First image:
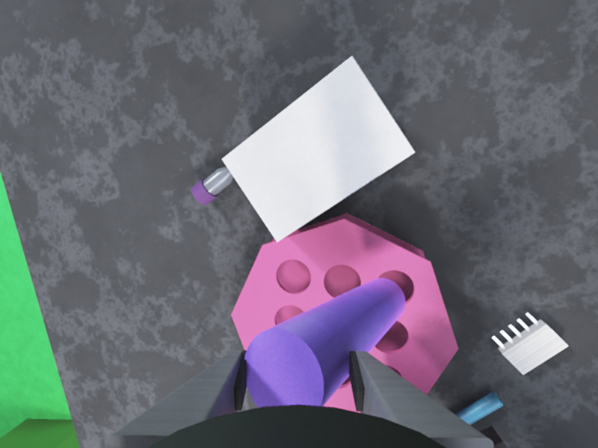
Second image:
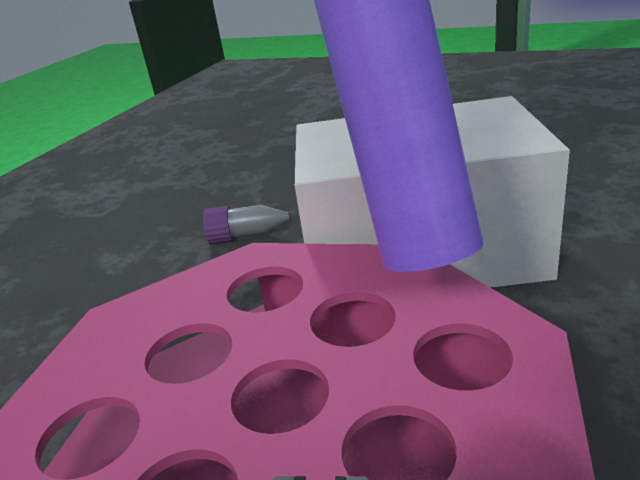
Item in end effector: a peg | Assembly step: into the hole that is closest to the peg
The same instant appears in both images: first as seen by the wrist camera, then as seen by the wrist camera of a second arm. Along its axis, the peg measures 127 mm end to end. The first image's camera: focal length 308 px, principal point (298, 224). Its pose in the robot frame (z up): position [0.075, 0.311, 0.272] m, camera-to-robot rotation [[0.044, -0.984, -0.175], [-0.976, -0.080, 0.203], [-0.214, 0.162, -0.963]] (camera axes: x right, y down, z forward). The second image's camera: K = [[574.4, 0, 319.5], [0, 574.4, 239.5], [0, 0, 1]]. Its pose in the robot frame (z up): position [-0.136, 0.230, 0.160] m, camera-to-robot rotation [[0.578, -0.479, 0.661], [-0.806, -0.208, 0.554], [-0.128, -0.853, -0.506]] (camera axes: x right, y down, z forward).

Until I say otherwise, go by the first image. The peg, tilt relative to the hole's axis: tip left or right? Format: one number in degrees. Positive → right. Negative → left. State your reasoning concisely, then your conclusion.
Tip at (382, 299)
50 mm back along its center line: (359, 317)
If it were straight, that would be at (387, 338)
The difference has a component of 24.3 px left
At about 1.95 px/mm, that's 24.3 / 1.95 = 12.5 mm
Its tail end leans asin(12.5 / 50) = 14° that way, so its tip points right
Answer: 14
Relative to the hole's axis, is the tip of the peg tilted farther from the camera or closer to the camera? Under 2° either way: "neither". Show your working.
Tip at (382, 299)
50 mm back along its center line: (359, 317)
If it were straight, that would be at (387, 338)
The difference has a component of 20.8 px closer to the camera
At about 1.82 px/mm, that's 20.8 / 1.82 = 11.4 mm
Its tail end leans asin(11.4 / 50) = 13° that way, so its tip points farther from the camera
Answer: Farther
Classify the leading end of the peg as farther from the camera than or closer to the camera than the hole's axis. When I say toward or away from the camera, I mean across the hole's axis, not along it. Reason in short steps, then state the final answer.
The first image: tip at (382, 299), hole at (394, 288)
The second image: tip at (432, 253), hole at (462, 354)
Let g be the gap along the axis, d the offset away from the first image's camera, and s the offset to the right in the first image
s ≈ -9.2 mm
In the first image it looks 5.9 mm out along the axis: 0.36 g + 0.93 d + 0.05 s = 5.9
In the second image it looks 28.5 mm out along the axis: 0.74 g - 0.67 d - 0.11 s = 28.5
Solving: g = 32.1 mm, d = -5.6 mm
Answer: Closer
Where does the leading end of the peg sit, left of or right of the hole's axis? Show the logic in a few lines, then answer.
Tip at (382, 299), hole at (394, 288)
Gap along the axis ≈ 32.2 mm
Pushed straight in, it lands at (380, 283)
Its miss has a component of 12.3 px left
Scale that way ≈ 1.34 px/mm
Offset = 12.3 / 1.34 = 9.2 mm
Answer: Left
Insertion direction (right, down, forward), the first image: [0.21, -0.16, 0.96]
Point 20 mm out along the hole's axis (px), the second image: (461, 302)
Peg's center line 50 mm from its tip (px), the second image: (390, 80)
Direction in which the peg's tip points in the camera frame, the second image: [0.27, 0.94, 0.21]
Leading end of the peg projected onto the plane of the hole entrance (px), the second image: (435, 338)
